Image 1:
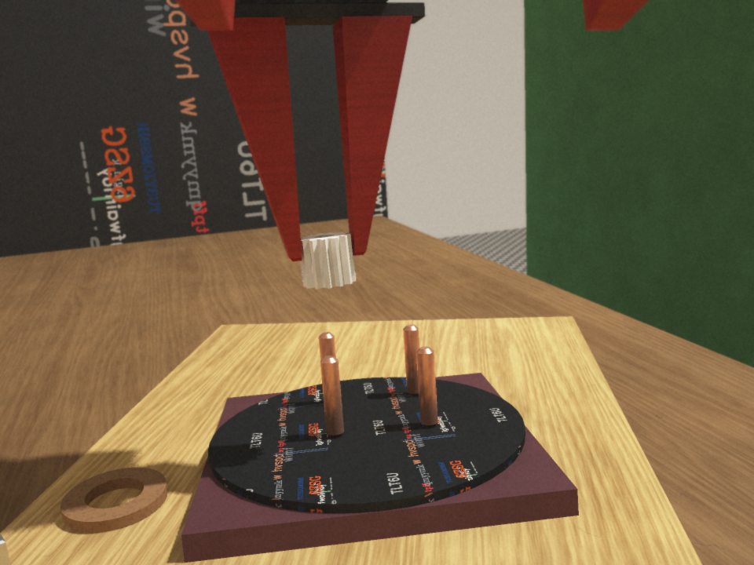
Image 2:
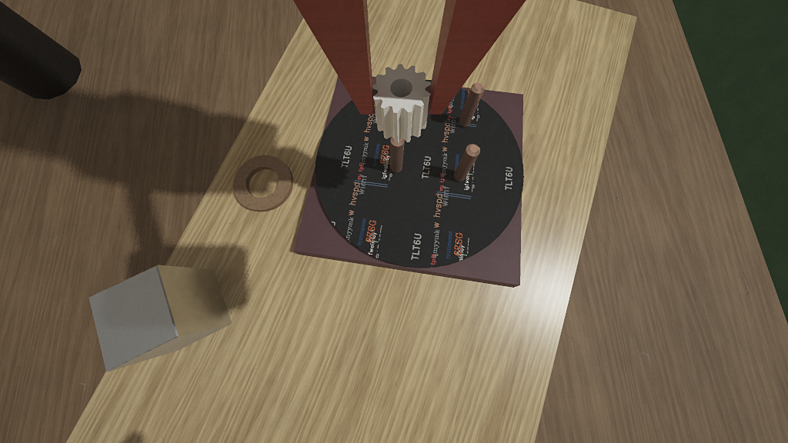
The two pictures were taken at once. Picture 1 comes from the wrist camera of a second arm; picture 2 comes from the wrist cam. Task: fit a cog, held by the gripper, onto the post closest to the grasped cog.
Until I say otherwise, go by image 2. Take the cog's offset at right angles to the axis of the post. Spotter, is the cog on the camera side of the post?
Yes
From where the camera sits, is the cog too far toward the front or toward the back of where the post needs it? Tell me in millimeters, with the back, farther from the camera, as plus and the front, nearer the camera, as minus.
-14.6 mm
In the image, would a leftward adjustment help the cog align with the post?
Yes
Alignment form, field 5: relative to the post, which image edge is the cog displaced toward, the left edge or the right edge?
Right edge
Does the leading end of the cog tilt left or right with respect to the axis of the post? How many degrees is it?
Right, 2.0 degrees
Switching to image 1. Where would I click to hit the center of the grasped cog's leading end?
x=329, y=283
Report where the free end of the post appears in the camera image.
x=328, y=356
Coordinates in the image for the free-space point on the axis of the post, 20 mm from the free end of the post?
x=325, y=315
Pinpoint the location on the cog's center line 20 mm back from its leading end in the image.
x=324, y=237
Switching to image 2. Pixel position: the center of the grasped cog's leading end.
x=401, y=120
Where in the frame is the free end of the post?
x=397, y=138
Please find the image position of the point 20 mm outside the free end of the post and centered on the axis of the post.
x=398, y=117
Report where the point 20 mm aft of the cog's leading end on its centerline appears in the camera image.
x=401, y=89
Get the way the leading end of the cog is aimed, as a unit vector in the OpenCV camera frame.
[0.04, 0.29, 0.96]
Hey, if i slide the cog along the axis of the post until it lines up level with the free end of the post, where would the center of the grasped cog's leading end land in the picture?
x=399, y=160
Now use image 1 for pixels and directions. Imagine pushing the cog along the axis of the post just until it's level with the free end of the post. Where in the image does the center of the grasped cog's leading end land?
x=336, y=365
